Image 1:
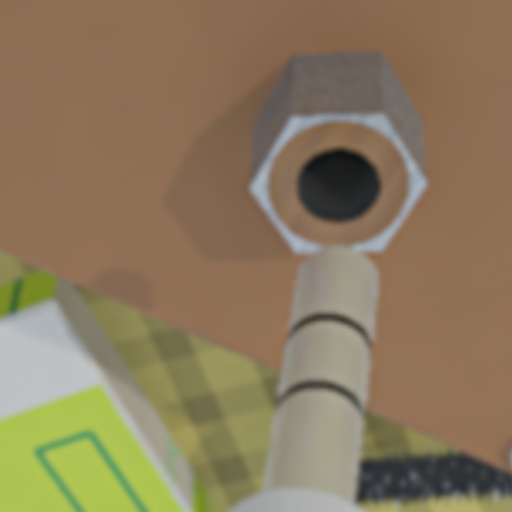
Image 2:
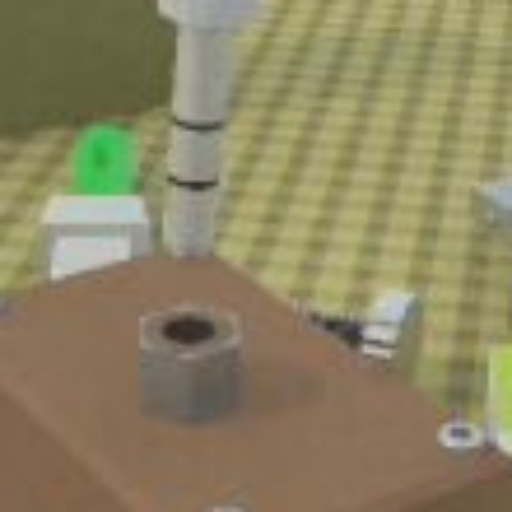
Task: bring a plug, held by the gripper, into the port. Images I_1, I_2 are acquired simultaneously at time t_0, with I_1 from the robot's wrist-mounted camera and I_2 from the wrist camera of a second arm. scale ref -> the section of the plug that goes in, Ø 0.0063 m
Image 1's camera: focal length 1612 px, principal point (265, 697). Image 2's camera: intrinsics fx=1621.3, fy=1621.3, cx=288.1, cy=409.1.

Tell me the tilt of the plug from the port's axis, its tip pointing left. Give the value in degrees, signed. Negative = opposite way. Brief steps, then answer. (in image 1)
Tip at (339, 272)
20 mm back along its center line: (315, 447)
If it were straight, that would be at (340, 440)
The difference has a component of 25.6 px left
At about 14.15 px/mm, that's 25.6 / 14.15 = 1.8 mm
Its rear end leans asin(1.8 / 20) = 5° that way, so its tip points right
Answer: -5
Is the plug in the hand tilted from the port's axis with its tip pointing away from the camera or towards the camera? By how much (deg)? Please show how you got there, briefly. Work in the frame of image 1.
If it were straight, the plug would be seen about 35° from end-on
It's seen about 37° from end-on
Its rear end leans 37 - 35 = 2° away from the camera, so its tip points towards the camera
Answer: 2° towards
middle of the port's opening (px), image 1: (338, 186)
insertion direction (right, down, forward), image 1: [0.02, -0.76, 0.65]
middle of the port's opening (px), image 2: (188, 330)
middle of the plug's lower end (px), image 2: (186, 245)
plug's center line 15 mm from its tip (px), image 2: (196, 133)
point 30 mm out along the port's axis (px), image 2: (184, 109)
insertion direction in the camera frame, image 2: [-0.02, 0.86, 0.52]
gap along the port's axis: 12.2 mm
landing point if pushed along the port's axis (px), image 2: (188, 330)
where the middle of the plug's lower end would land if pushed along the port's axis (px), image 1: (338, 185)
